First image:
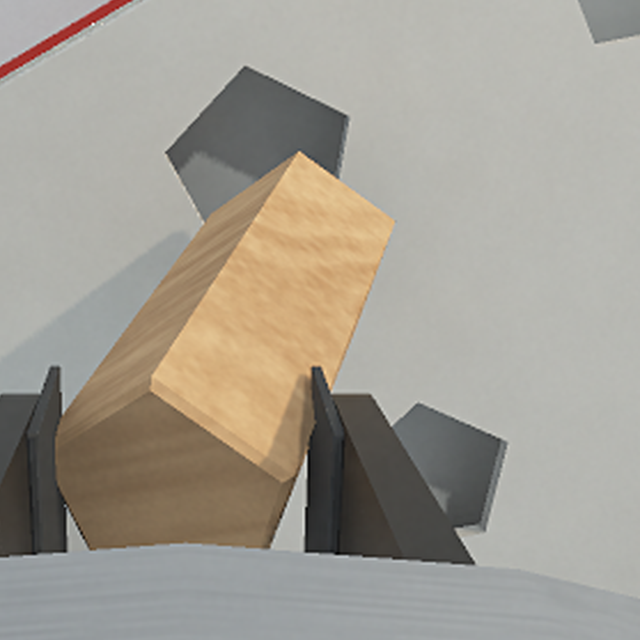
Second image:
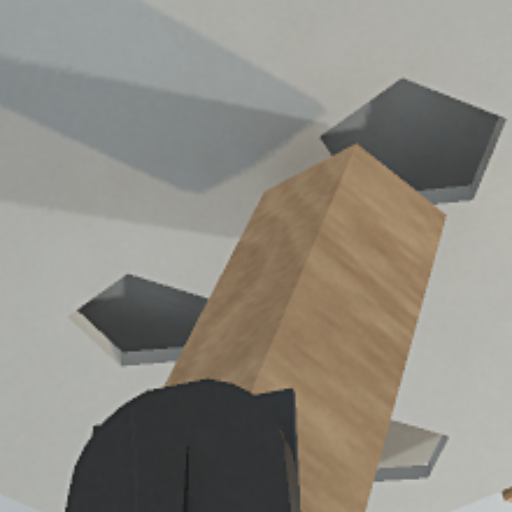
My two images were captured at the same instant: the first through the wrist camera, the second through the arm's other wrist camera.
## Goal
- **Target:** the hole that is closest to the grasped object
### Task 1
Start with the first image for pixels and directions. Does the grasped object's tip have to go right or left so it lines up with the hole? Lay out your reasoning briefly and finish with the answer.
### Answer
Leading end at (303, 243), hole at (261, 165)
Gap along the axis ≈ 6.8 mm
Pushed straight in, it lands at (297, 231)
Its miss has a component of 38.4 px right
Scale that way ≈ 6.56 px/mm
Offset = 38.4 / 6.56 = 5.9 mm
Answer: left
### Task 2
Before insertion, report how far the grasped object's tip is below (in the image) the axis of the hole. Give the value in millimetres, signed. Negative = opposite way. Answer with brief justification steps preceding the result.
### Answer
Leading end at (303, 243), hole at (261, 165)
Gap along the axis ≈ 6.8 mm
Pushed straight in, it lands at (297, 231)
Its miss has a component of 66.9 px down in the image
Scale that way ≈ 6.53 px/mm
Offset = 66.9 / 6.53 = 10.2 mm
Answer: 10.2
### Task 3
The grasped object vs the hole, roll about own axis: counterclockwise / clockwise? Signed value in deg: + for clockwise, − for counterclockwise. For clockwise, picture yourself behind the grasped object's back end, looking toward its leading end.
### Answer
7
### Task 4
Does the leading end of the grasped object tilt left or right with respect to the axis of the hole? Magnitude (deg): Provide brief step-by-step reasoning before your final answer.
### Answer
Leading end at (303, 243)
50 mm back along its center line: (208, 417)
If it were straight, that would be at (357, 362)
The difference has a component of 143.5 px left
At about 8.96 px/mm, that's 143.5 / 8.96 = 16.0 mm
Its back end leans asin(16.0 / 50) = 19° that way, so its leading end points right
Answer: 19 degrees right
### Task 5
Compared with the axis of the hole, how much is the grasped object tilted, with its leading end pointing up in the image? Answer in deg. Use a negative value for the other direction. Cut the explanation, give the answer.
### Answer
9
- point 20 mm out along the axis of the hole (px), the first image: (274, 194)
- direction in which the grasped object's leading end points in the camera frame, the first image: [0.30, -0.52, 0.80]
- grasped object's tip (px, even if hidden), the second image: (353, 225)
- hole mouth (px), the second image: (410, 152)
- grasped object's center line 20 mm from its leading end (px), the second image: (324, 301)
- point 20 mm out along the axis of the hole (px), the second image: (419, 256)
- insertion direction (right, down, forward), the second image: [0.04, -0.79, 0.61]
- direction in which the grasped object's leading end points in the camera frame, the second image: [0.28, -0.58, 0.76]
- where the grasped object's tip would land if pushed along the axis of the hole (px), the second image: (352, 191)
